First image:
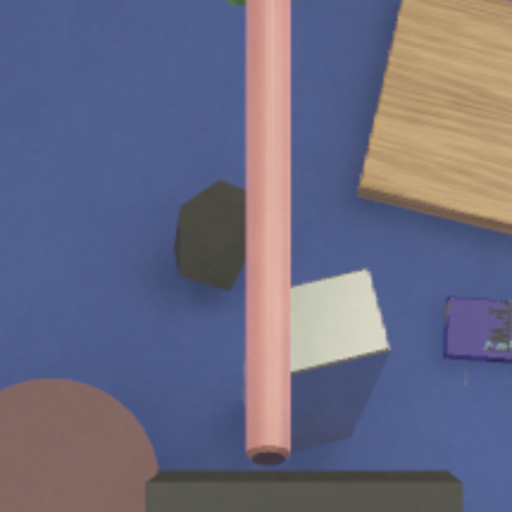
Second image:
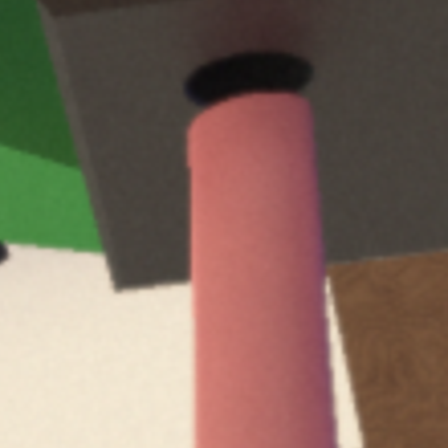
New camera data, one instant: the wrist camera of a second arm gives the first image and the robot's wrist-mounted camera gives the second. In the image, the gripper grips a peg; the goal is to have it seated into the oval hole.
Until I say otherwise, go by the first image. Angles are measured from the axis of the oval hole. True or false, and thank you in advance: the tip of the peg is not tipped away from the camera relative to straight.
True

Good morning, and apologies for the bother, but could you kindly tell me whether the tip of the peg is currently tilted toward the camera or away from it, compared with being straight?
Toward

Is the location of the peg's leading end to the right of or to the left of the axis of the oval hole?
right

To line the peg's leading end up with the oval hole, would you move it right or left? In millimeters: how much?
left, 1.6 mm
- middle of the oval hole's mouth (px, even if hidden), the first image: x=254, y=485
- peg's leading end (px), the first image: x=268, y=458
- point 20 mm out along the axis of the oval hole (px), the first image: x=254, y=318
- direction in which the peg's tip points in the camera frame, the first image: [0.00, 1.00, -0.05]
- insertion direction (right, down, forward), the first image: [0.00, 1.00, -0.01]
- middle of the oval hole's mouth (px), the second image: x=249, y=81
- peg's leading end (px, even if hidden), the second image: x=250, y=117
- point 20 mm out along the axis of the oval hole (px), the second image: x=246, y=212
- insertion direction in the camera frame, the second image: [0.01, -0.71, 0.71]
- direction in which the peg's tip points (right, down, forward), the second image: [-0.04, -0.70, 0.71]
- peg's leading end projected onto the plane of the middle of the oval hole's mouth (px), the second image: x=251, y=97
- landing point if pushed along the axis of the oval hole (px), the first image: x=268, y=485
